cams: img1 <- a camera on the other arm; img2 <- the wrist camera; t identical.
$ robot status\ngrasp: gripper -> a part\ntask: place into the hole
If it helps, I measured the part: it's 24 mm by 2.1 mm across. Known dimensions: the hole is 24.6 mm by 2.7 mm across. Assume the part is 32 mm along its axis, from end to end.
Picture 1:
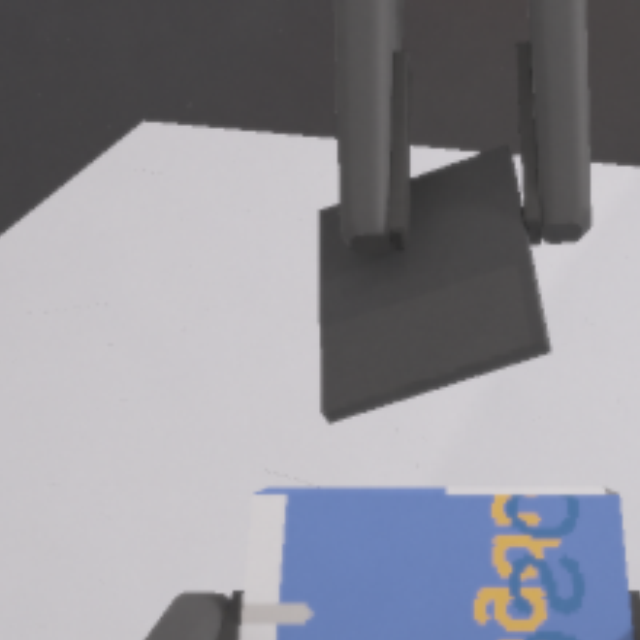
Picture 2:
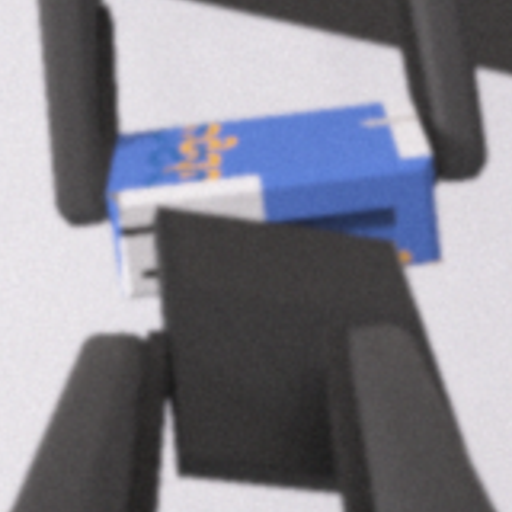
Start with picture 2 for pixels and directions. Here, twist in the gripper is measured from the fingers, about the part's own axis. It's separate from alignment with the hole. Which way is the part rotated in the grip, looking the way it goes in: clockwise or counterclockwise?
clockwise
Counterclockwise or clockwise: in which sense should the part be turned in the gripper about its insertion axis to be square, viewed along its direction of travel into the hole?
Counterclockwise
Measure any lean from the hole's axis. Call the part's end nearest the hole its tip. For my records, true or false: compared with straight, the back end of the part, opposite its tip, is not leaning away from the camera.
False
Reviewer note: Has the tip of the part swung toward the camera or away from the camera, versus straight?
The tip has swung 13° toward the camera.
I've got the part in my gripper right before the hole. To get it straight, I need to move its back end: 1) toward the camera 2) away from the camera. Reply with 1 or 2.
1
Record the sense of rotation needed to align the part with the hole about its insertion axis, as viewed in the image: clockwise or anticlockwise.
anticlockwise
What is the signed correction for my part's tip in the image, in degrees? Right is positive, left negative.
5°
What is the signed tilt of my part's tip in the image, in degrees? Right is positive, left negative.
-5°
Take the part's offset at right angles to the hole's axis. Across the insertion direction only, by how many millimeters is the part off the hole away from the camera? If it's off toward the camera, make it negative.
-5 mm
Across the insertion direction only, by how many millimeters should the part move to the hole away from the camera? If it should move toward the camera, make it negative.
+5 mm
